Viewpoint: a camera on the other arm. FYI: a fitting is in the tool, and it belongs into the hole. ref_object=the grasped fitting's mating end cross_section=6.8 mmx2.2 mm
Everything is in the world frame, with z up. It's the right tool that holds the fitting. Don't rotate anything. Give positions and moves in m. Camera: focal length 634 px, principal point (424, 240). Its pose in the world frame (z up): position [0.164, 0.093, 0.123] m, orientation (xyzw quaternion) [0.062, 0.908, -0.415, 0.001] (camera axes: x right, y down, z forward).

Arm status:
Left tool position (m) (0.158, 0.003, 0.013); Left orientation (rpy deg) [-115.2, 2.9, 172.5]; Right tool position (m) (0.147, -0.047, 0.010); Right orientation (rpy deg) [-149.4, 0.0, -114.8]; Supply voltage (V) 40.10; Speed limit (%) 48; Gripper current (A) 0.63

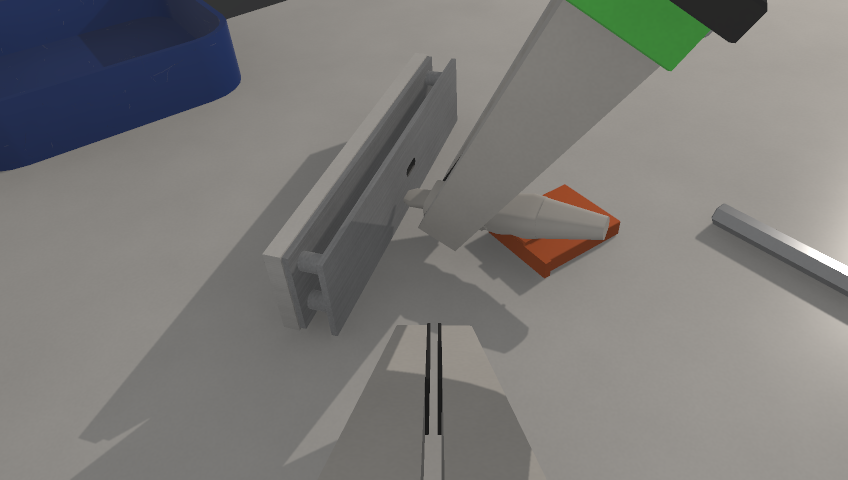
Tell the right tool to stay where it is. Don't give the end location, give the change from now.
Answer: (0.000, 0.000, 0.000)

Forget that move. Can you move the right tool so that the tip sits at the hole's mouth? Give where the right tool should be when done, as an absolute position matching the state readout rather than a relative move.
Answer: (0.144, -0.059, 0.012)
